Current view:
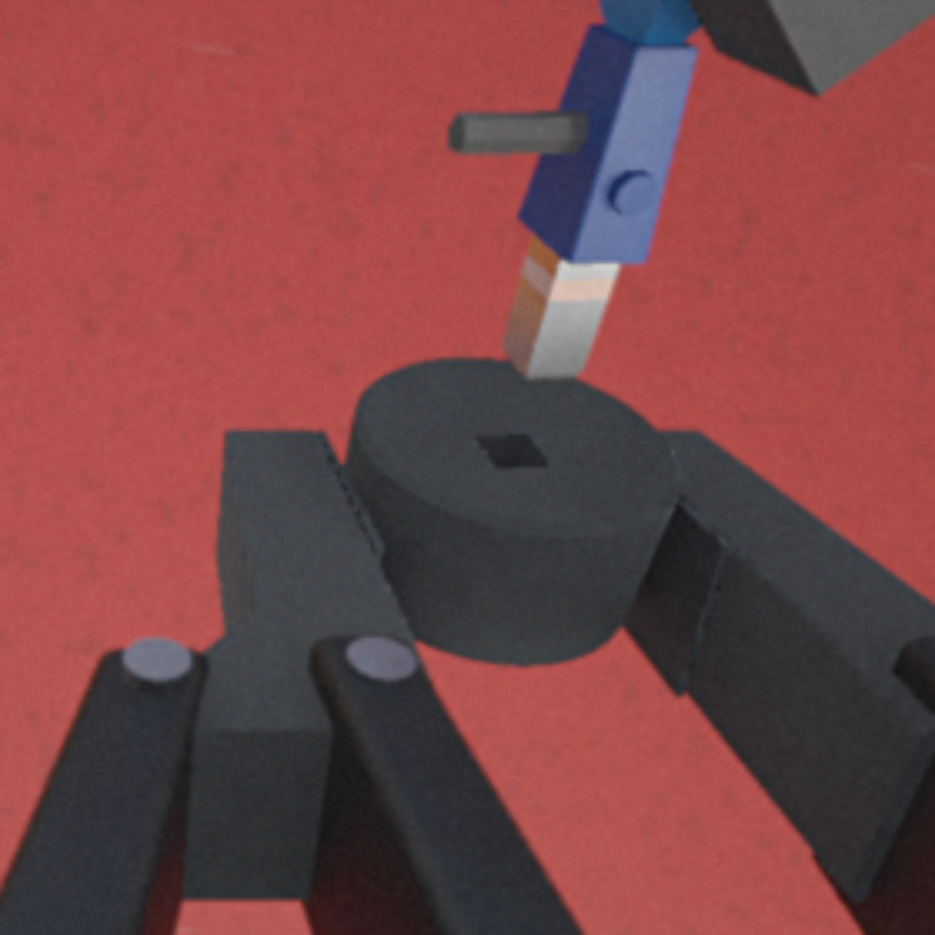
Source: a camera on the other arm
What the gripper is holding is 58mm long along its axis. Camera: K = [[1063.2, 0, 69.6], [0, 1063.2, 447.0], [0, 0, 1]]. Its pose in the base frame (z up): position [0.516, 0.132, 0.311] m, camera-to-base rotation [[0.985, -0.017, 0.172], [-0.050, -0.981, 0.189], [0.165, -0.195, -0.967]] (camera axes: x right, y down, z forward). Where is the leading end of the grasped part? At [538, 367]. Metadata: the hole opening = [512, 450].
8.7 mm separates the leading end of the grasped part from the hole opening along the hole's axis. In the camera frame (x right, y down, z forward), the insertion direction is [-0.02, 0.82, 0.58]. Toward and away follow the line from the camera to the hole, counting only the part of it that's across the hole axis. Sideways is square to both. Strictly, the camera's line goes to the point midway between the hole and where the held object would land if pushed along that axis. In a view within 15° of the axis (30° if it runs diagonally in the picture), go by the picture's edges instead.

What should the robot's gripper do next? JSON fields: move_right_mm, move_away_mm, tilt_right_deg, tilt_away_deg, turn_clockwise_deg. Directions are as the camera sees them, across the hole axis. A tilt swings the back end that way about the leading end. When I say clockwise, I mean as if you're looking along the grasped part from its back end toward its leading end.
{"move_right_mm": 0.0, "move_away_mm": 0.0, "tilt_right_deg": 0, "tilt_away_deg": 0, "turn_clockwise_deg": 0}
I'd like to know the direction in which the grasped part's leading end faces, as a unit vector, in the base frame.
[0.07, -0.69, -0.72]
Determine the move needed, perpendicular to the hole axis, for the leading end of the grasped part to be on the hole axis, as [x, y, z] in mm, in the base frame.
[0.0, 0.0, 0.0]
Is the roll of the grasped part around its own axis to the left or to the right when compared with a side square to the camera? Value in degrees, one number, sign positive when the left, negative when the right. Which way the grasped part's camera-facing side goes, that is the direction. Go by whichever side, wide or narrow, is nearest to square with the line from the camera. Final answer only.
-33
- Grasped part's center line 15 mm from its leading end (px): [590, 200]
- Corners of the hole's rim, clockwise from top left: [473, 435], [526, 432], [552, 465], [497, 468]
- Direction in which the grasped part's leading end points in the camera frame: [-0.02, 0.82, 0.58]
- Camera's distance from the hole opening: 10.4 cm
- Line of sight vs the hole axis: 58 degrees
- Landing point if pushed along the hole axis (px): [512, 450]
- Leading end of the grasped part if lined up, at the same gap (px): [538, 367]
